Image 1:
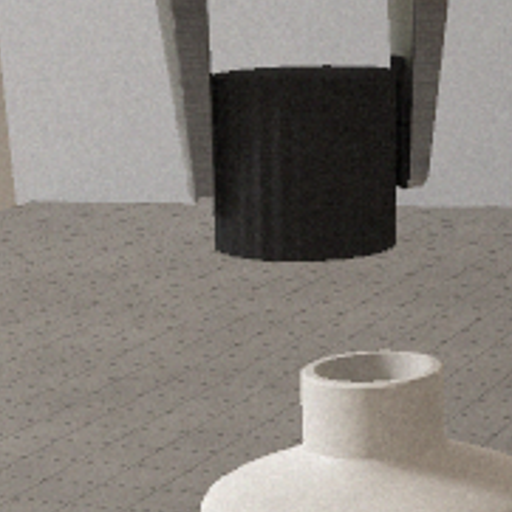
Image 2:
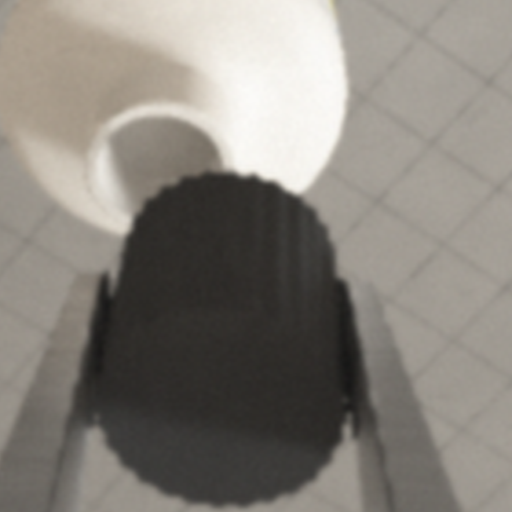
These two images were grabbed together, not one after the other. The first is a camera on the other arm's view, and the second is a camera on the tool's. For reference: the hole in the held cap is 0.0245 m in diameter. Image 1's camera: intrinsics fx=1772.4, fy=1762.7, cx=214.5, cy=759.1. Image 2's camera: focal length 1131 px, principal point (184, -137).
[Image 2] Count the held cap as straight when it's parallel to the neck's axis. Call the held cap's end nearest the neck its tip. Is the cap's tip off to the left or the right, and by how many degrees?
The right, 2°

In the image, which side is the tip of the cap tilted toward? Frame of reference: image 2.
Right

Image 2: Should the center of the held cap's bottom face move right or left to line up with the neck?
left

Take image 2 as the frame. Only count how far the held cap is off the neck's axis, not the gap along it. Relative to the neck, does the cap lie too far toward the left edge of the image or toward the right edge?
It lies too far toward the right edge.
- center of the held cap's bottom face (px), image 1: (304, 245)
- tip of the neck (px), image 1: (372, 367)
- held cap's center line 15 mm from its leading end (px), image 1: (304, 145)
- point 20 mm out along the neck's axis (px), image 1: (368, 241)
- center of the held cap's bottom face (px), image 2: (228, 261)
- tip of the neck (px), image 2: (160, 170)
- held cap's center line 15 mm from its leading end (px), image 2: (223, 343)
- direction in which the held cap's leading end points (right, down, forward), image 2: [0.08, -0.32, 0.94]
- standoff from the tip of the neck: 20.3 mm
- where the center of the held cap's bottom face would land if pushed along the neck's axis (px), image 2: (229, 171)
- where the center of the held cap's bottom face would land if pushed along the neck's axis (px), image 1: (310, 373)

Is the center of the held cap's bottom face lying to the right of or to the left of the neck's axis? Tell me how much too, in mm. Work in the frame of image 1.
10.0 mm left

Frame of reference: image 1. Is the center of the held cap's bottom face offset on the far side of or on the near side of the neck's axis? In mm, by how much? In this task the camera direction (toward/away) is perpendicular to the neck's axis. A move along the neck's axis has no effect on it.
2.3 mm to the near side
